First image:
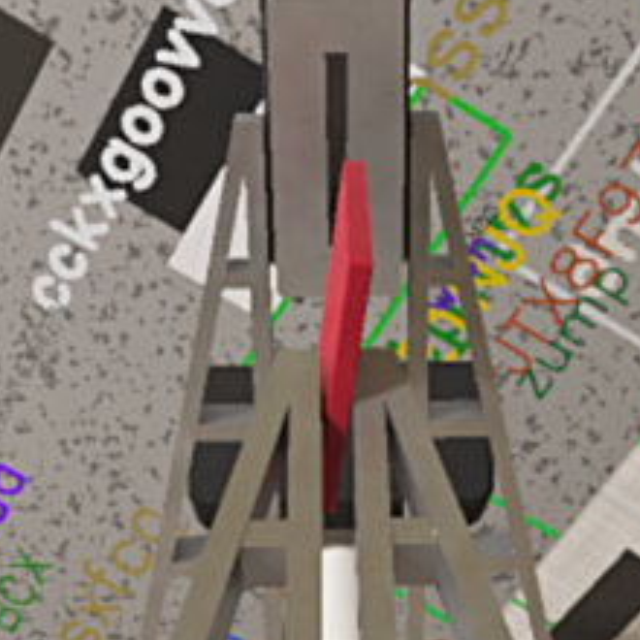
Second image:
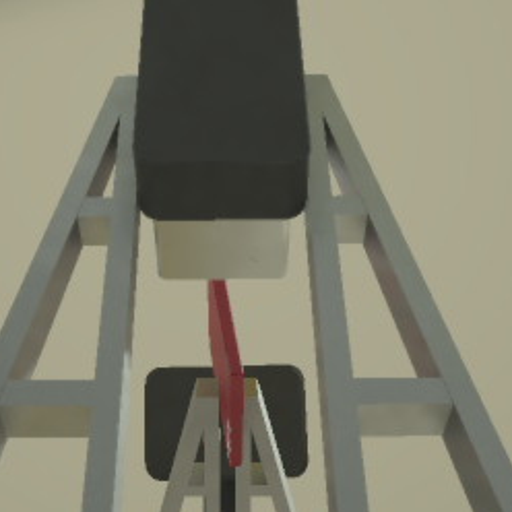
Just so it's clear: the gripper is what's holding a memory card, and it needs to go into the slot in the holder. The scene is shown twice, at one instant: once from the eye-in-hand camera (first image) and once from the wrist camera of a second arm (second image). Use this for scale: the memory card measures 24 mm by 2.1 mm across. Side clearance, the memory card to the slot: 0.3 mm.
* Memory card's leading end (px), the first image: (338,268)
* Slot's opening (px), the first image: (337,153)
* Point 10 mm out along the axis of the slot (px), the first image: (338,175)
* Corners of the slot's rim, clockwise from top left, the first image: (324,52), (347,52), (349,247), (328,247)
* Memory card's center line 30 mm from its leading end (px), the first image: (341,383)
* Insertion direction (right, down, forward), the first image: [0.00, -0.44, 0.90]
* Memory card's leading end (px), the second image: (224,306)
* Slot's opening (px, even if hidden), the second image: (221,164)
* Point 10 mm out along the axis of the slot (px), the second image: (222,209)
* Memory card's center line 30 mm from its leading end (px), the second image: (224,398)
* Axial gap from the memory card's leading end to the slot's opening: 0.0276 m
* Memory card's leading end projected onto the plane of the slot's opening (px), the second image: (223,194)
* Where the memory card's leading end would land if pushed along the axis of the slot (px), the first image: (336,194)

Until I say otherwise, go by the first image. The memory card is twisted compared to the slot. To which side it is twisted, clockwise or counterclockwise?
Clockwise

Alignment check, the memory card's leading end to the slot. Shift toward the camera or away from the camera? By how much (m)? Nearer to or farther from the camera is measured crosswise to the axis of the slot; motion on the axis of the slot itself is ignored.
Toward, 0.0054 m

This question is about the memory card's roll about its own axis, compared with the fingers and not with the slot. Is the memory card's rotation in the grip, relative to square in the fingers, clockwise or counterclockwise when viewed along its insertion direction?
Clockwise

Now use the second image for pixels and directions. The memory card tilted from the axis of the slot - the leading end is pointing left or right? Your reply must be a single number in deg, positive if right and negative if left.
0
